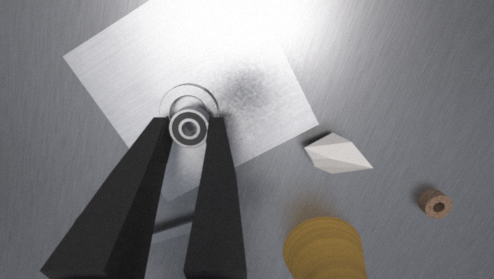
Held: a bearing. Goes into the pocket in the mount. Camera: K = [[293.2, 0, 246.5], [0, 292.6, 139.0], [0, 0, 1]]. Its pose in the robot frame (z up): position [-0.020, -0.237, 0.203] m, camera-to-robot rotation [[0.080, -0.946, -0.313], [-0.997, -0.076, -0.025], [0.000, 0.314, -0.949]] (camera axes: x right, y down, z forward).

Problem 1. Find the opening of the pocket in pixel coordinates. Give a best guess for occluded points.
(188, 114)
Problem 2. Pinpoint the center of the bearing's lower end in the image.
(192, 124)
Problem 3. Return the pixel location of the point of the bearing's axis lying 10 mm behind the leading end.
(189, 129)
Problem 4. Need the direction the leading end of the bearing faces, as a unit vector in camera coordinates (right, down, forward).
[0.00, -0.28, 0.96]
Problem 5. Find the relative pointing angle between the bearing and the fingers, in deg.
29
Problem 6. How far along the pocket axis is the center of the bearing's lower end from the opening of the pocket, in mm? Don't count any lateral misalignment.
16 mm
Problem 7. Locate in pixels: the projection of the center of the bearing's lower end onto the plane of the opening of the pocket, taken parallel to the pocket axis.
(196, 117)
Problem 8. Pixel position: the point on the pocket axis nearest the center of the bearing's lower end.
(183, 120)
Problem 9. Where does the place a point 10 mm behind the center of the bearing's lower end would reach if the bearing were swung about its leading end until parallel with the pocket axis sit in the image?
(189, 129)
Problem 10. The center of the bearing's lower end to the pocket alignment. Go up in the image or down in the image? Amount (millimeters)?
2 mm up
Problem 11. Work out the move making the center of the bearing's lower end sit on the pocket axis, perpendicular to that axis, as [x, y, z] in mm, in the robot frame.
[1.9, 5.3, 0.0]
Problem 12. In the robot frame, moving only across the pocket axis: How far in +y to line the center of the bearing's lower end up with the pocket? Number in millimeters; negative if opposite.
5
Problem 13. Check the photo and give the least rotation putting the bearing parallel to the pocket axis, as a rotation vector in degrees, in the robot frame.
[0, -2, 0]
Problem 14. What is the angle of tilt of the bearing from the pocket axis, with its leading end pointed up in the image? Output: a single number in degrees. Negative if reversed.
-2
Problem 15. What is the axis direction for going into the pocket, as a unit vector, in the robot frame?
[0.00, 0.00, -1.00]
